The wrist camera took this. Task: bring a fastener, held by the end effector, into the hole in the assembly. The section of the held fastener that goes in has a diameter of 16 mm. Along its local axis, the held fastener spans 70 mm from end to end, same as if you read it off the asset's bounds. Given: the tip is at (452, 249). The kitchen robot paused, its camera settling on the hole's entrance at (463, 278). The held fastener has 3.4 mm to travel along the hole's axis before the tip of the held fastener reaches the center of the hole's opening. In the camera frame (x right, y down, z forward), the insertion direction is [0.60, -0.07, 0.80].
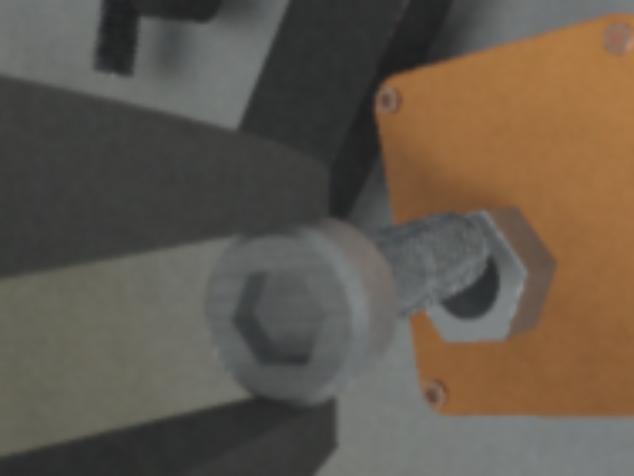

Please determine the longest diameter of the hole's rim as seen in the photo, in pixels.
85 px
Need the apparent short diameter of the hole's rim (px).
68 px
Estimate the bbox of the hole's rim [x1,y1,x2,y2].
[429, 236, 499, 320]
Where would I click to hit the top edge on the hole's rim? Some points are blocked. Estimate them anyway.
(453, 237)
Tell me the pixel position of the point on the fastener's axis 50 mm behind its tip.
(344, 292)
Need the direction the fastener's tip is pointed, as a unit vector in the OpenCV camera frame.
[0.35, -0.07, 0.93]
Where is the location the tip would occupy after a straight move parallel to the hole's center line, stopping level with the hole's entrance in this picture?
(461, 247)
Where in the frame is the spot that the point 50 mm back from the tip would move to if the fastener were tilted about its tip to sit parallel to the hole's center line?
(271, 288)
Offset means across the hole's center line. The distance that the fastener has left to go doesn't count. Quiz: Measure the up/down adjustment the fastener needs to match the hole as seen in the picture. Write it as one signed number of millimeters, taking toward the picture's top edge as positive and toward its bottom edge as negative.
-6 mm
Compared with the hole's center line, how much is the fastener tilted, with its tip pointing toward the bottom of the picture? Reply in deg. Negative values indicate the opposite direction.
-4
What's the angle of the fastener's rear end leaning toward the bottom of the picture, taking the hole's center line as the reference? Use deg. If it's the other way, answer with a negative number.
4
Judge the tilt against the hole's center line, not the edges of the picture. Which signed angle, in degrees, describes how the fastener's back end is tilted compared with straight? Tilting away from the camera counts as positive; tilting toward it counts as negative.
-16°
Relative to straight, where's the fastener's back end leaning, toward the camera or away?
It's leaning toward the camera.
